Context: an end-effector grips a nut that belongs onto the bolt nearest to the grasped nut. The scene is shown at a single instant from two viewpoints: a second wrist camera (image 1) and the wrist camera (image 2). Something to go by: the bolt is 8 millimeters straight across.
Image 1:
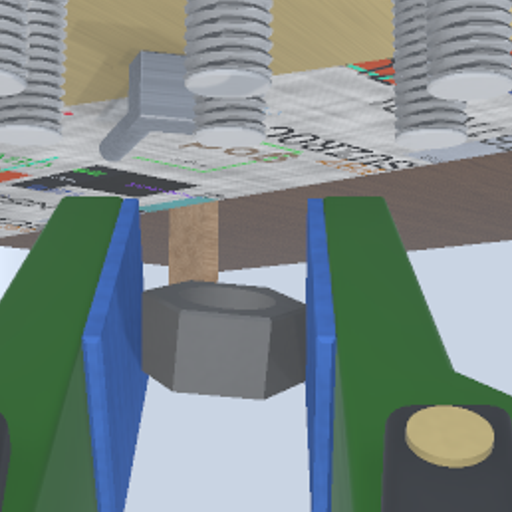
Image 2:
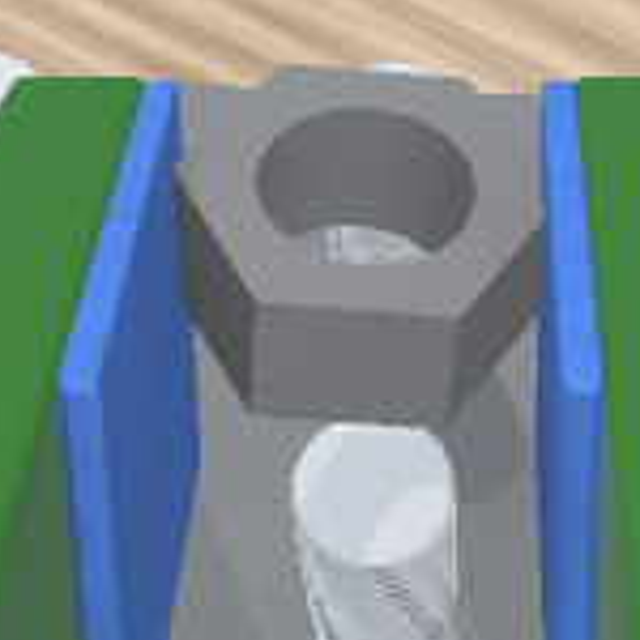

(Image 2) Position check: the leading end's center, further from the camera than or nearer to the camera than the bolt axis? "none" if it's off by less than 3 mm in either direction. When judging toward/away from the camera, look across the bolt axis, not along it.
none

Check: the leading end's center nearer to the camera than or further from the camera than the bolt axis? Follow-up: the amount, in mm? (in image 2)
1.1 mm further

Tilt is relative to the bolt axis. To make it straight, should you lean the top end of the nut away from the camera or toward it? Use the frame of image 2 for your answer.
toward

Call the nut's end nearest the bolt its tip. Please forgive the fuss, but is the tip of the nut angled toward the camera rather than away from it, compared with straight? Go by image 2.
Yes

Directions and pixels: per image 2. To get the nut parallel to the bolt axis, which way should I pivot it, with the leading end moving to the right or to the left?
Right

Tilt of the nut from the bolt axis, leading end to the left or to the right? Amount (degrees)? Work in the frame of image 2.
8° left
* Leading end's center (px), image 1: [227, 297]
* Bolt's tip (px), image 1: [228, 87]
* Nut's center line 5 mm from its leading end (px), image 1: [222, 353]
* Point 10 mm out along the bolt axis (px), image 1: [227, 199]
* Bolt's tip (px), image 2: [372, 487]
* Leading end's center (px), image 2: [355, 302]
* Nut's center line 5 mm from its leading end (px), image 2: [363, 216]
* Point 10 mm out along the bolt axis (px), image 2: [364, 406]
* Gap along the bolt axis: 18.4 mm
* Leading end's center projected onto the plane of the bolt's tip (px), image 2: [372, 465]
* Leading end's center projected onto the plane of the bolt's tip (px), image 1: [229, 90]
